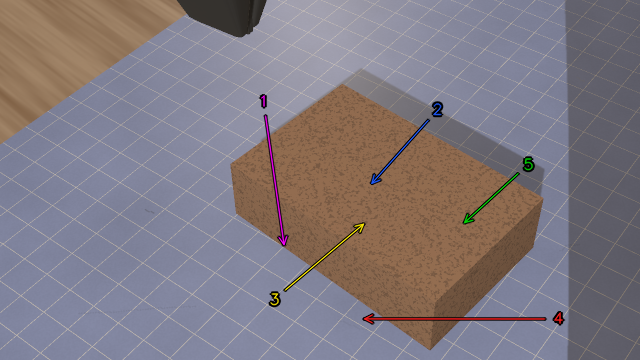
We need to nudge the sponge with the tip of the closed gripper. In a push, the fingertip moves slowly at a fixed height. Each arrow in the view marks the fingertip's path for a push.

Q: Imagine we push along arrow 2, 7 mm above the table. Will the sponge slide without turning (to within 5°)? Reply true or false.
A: false
